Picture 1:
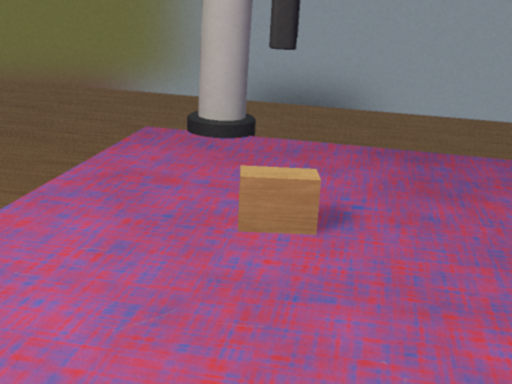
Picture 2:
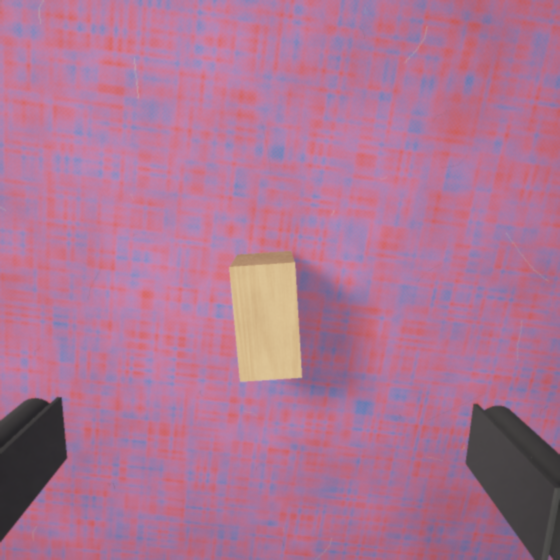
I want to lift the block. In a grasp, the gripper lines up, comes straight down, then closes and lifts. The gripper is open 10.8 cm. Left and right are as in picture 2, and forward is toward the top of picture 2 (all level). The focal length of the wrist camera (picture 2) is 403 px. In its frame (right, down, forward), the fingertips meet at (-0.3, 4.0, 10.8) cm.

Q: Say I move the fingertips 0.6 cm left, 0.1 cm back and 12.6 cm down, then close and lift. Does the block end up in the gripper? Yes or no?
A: Yes

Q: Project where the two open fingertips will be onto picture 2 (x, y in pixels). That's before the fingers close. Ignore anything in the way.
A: (166, 304) and (354, 308)

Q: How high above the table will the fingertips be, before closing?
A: 1.9 cm

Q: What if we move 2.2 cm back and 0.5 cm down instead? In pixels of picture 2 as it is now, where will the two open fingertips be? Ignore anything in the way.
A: (81, 488) and (454, 493)

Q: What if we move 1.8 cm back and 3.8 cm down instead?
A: (123, 413) and (416, 418)

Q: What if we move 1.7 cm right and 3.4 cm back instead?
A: (139, 535) and (516, 538)

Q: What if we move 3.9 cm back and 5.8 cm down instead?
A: (144, 433) and (396, 437)
